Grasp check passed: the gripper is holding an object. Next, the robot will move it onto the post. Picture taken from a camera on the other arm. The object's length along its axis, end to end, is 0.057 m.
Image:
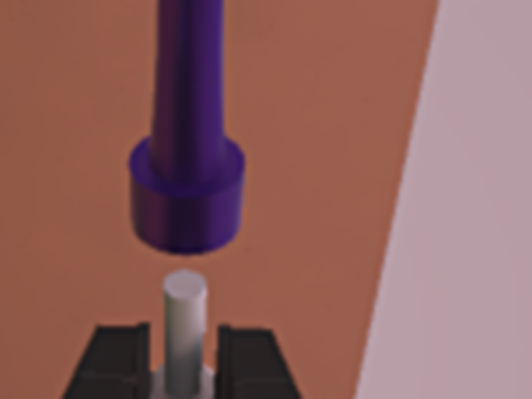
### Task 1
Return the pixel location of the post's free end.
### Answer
(184, 284)

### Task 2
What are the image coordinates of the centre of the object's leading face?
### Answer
(185, 220)

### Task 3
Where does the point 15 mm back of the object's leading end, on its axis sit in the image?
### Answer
(187, 123)

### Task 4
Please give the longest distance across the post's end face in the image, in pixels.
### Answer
42

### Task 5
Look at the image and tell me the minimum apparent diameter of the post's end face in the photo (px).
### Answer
29

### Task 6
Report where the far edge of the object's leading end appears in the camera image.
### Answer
(186, 186)

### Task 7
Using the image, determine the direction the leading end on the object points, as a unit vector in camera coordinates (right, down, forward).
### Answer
[0.02, 0.67, 0.74]

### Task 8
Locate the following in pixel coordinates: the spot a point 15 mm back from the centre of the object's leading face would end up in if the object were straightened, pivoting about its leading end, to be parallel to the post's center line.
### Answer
(187, 123)
